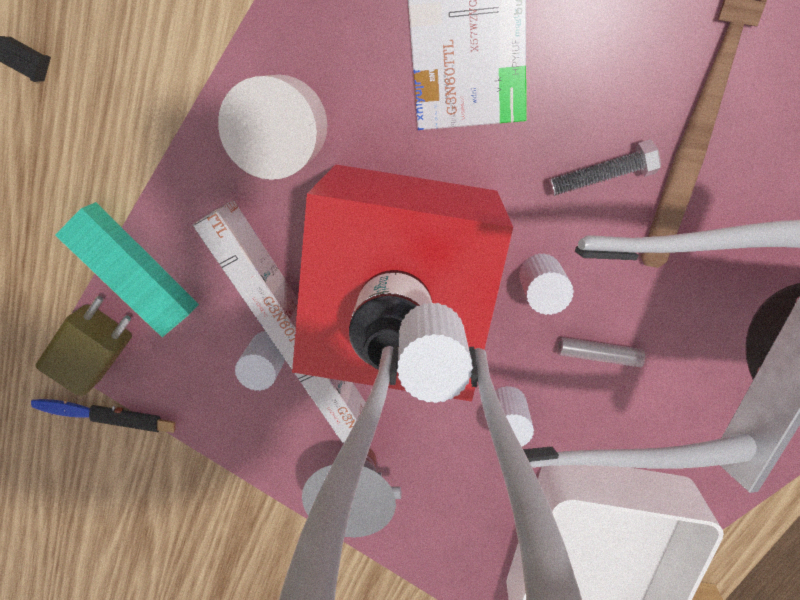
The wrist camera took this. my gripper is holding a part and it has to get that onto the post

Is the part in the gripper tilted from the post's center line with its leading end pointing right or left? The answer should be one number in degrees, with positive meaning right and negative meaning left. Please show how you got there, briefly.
Leading end at x=431, y=333
30 mm back along its center line: x=434, y=368
If it were straight, that would be at x=430, y=374
The difference has a component of 3.2 px right
At about 3.11 px/mm, that's 3.2 / 3.11 = 1.0 mm
Its rear end leans asin(1.0 / 30) = 2° that way, so its leading end points left
=> -2
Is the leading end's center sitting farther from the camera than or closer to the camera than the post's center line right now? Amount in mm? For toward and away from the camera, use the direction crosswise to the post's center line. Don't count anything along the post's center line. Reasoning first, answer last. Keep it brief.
Leading end at x=431, y=333, post at x=387, y=351
Gap along the axis ≈ 2.9 mm
Pushed straight on, it lands at x=431, y=329
Its miss has a component of 26.3 px closer to the camera
Scale that way ≈ 2.34 px/mm
Offset = 26.3 / 2.34 = 11.2 mm
=> 11.2 mm closer
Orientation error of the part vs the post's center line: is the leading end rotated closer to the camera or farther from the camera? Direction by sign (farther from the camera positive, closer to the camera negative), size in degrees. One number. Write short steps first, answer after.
If it were straight, the part would be seen about 26° from end-on
It's seen about 22° from end-on
Its rear end leans 26 - 22 = 4° closer to the camera, so its leading end points farther from the camera
=> 4
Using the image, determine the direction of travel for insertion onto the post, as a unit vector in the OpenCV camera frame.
[0.06, -0.39, 0.92]
